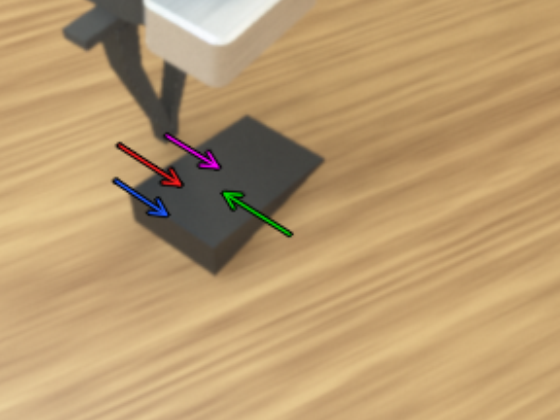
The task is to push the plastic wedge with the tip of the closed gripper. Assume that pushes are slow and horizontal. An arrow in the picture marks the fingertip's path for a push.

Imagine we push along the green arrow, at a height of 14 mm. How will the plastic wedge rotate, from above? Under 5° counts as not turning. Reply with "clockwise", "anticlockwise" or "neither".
neither
